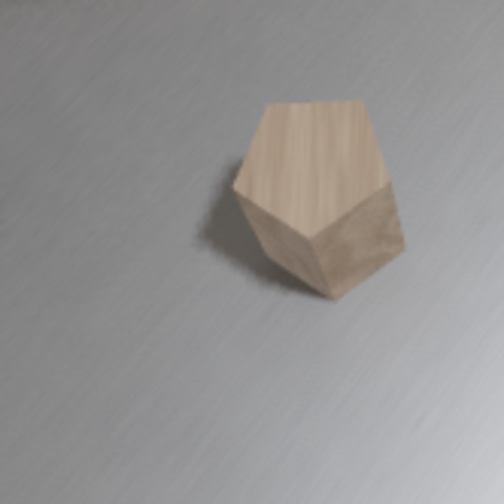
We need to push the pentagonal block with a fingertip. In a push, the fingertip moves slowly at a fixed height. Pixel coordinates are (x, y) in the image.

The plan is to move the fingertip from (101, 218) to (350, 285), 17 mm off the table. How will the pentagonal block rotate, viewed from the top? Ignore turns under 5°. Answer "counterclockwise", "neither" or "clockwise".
counterclockwise
